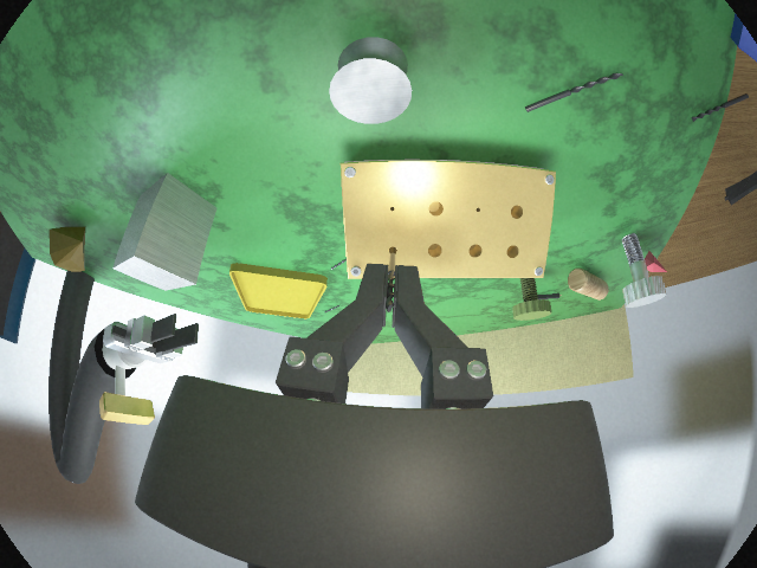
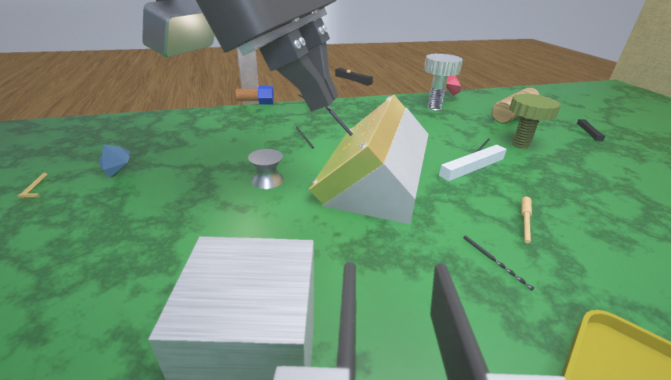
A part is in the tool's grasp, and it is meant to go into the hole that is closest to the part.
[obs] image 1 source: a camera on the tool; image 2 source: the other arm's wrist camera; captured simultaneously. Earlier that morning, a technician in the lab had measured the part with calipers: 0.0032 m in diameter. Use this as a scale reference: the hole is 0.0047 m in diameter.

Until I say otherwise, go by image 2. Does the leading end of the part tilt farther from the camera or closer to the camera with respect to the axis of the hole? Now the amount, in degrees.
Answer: 0°
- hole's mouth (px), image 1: (393, 250)
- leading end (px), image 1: (392, 255)
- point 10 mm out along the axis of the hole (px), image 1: (392, 256)
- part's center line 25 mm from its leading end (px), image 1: (391, 272)
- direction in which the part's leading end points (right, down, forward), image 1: [0.06, -0.40, 0.91]
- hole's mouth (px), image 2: (359, 143)
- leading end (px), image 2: (351, 135)
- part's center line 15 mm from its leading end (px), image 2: (339, 121)
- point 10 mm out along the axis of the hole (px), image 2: (351, 134)
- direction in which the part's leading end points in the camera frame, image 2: [0.67, 0.71, 0.22]
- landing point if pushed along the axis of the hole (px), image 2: (359, 143)
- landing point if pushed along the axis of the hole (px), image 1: (393, 250)
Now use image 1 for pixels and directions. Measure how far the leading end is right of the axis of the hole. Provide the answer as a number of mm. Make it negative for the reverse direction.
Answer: 0.0
